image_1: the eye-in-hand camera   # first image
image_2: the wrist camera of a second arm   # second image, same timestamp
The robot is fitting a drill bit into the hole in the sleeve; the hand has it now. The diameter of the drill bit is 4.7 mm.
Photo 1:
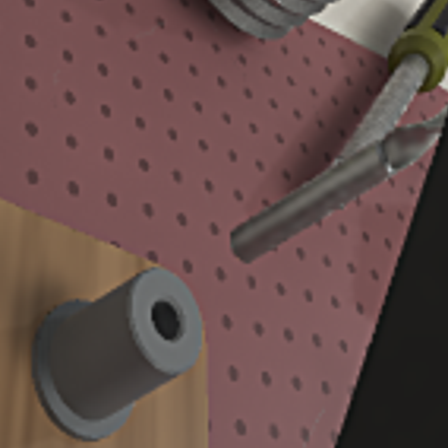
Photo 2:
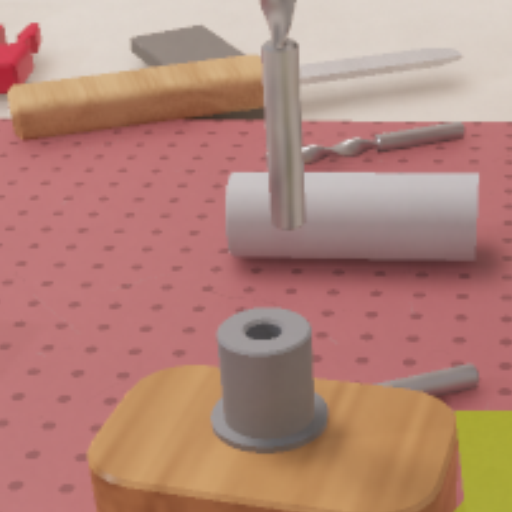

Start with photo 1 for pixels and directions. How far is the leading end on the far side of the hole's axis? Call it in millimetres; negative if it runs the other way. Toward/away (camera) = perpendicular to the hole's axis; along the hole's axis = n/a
-4
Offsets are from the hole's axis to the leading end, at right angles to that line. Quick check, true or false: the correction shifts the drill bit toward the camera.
False
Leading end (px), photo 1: (239, 246)
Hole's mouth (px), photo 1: (168, 317)
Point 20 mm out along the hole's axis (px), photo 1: (283, 247)
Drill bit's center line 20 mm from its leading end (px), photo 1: (362, 170)
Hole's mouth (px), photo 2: (263, 329)
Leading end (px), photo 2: (288, 224)
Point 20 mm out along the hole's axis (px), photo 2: (255, 198)
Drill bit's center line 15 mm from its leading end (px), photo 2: (283, 116)
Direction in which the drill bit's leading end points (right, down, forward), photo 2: [0.05, 0.81, 0.58]
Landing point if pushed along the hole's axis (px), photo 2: (294, 333)
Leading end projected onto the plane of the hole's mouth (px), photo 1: (142, 306)
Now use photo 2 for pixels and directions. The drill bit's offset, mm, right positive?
4 mm
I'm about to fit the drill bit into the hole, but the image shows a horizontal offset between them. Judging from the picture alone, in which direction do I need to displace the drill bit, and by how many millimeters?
Left, 4 mm.
